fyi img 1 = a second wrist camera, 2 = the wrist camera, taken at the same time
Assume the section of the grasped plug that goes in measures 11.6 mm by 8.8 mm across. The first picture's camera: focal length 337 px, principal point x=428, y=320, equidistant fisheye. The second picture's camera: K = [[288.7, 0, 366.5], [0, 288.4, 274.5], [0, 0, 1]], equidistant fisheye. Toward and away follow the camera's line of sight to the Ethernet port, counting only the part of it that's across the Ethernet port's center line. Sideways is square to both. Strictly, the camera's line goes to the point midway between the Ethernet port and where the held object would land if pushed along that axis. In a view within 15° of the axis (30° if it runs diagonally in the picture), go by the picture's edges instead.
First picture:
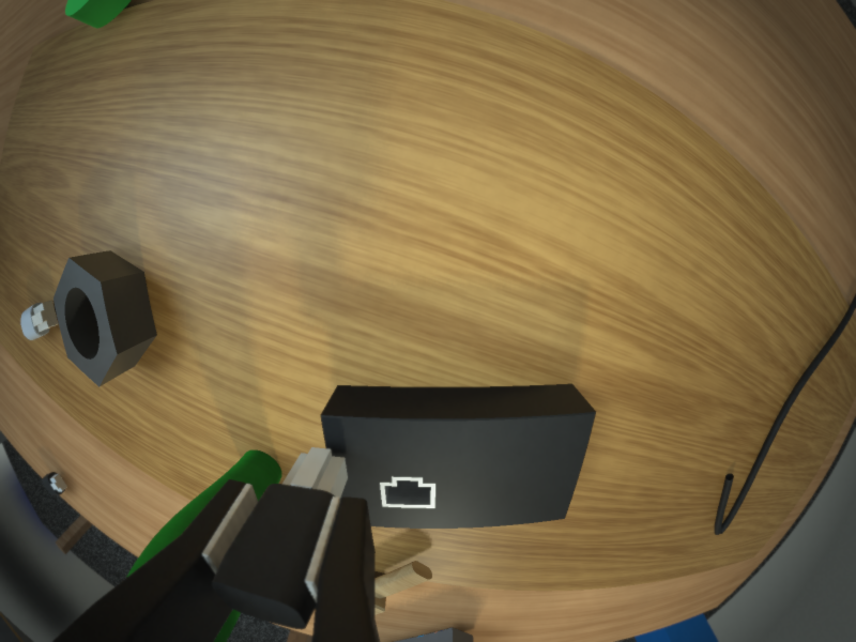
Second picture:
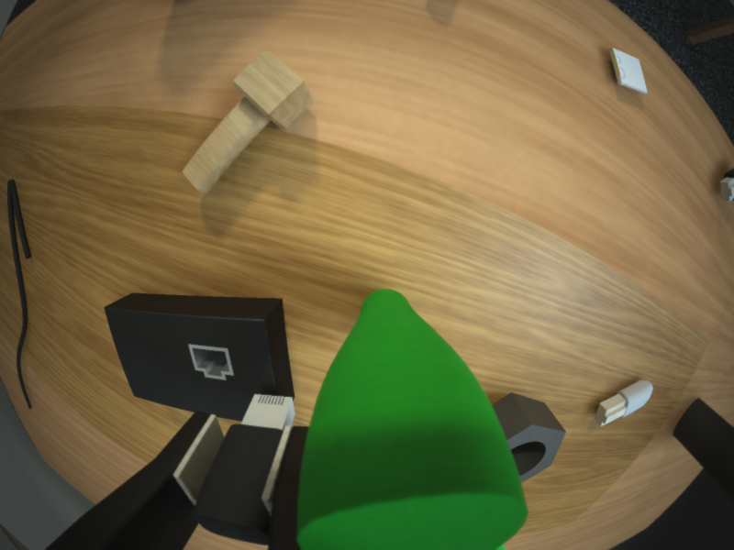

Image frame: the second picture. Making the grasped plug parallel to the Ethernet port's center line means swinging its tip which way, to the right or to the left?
Right
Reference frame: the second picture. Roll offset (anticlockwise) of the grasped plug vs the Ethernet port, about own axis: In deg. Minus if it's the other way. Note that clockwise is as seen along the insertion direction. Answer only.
0
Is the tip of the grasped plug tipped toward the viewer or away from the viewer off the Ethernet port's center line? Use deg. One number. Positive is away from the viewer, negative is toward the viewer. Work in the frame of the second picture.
0
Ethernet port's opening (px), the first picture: x=408, y=495
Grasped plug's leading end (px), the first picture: x=324, y=465
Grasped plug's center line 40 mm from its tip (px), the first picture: x=263, y=595
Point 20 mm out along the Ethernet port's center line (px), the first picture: x=403, y=553
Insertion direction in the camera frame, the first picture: [0.01, -0.26, 0.97]
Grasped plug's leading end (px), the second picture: x=275, y=403
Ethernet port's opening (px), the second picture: x=210, y=359
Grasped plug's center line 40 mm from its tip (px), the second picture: x=234, y=520
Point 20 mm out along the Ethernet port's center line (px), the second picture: x=177, y=397
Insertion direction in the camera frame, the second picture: [0.01, -0.26, 0.97]
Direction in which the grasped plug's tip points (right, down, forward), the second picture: [-0.02, -0.29, 0.96]
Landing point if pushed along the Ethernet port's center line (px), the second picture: x=277, y=397
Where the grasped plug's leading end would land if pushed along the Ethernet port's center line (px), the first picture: x=327, y=458
